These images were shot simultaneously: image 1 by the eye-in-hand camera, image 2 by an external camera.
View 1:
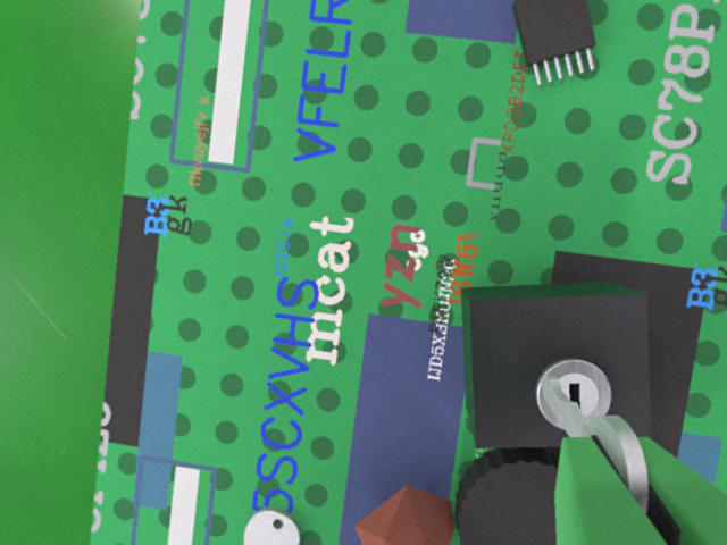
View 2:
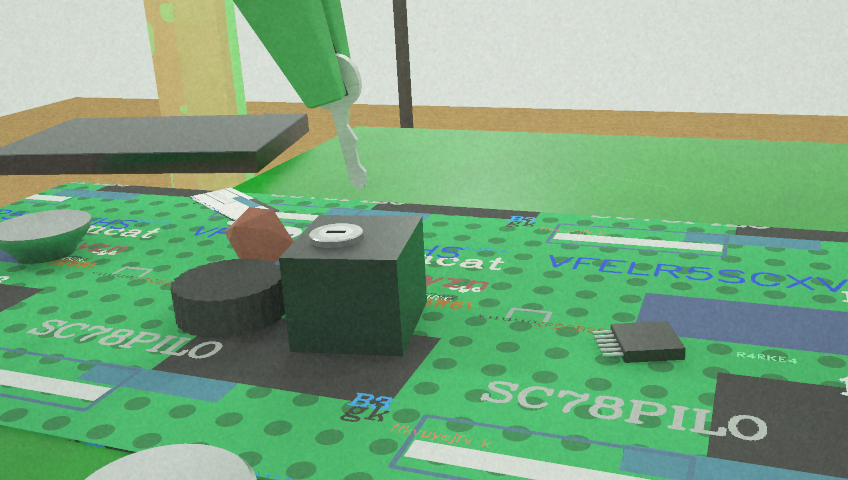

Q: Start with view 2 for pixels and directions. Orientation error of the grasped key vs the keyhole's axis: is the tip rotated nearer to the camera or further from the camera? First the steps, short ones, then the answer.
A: Tip at (361, 187)
30 mm back along its center line: (341, 111)
If it were straight, that would be at (355, 108)
The difference has a component of 0.5 px nearer to the camera
At about 0.52 px/mm, that's 0.5 / 0.52 = 1.0 mm
Its rear end leans asin(1.0 / 30) = 2° that way, so its tip points further from the camera
=> further

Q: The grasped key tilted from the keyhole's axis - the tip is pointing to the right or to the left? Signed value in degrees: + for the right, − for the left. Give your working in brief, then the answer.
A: Tip at (361, 187)
30 mm back along its center line: (341, 111)
If it were straight, that would be at (355, 108)
The difference has a component of 14.1 px to the left
At about 2.75 px/mm, that's 14.1 / 2.75 = 5.1 mm
Its rear end leans asin(5.1 / 30) = 10° that way, so its tip points to the right
=> 10

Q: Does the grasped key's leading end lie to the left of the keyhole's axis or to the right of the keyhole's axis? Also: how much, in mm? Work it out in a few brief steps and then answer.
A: Tip at (361, 187), keyhole at (336, 231)
Gap along the axis ≈ 14.0 mm
Pushed straight in, it lands at (364, 222)
Its miss has a component of 28.9 px to the right
Scale that way ≈ 2.65 px/mm
Offset = 28.9 / 2.65 = 10.9 mm
=> 10.9 mm right

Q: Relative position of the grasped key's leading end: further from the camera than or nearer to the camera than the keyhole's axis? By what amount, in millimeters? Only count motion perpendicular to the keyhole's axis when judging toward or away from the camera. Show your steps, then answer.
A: View 2: tip at (361, 187), keyhole at (336, 231)
View 1: tip at (545, 381), keyhole at (574, 396)
Let g be the gap along the axis, d the offset away from view 2's camera, and s the offset to the right in view 2
s ≈ 10.9 mm
In view 2 it looks 15.7 mm out along the axis: 0.95 g + 0.32 d - 0.01 s = 15.7
In view 1 it looks -2.9 mm across the axis (right is positive): -0.92 d + 0.39 s = -2.9
Solving: g = 14.0 mm, d = 7.8 mm
=> 7.8 mm further

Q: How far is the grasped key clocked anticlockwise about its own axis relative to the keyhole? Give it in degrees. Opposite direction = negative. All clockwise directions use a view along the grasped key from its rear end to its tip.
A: -4

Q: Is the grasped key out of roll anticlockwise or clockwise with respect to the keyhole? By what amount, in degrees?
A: 4° clockwise
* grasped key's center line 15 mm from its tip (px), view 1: (565, 408)
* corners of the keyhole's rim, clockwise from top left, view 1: (568, 383), (579, 382), (580, 409), (569, 409)
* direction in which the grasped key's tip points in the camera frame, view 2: [0.22, 0.90, 0.38]
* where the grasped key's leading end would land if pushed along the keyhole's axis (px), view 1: (534, 368)

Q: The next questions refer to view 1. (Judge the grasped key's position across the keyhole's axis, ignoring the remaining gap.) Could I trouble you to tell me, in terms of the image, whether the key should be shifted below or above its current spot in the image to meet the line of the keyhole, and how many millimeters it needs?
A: Below, 7.6 mm

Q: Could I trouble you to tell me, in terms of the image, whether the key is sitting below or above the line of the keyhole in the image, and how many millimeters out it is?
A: Above, 7.6 mm
